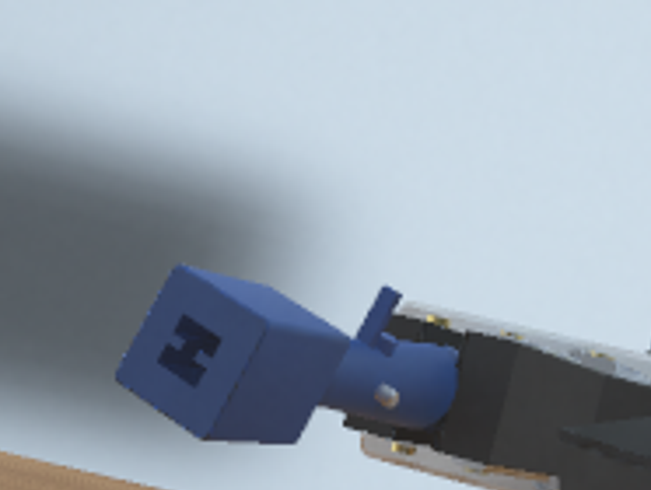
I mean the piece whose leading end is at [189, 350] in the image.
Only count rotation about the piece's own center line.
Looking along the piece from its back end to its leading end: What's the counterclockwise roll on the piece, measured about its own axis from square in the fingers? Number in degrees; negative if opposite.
16
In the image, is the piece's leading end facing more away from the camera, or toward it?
toward
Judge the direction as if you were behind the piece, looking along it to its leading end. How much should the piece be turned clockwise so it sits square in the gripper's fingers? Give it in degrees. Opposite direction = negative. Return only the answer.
16
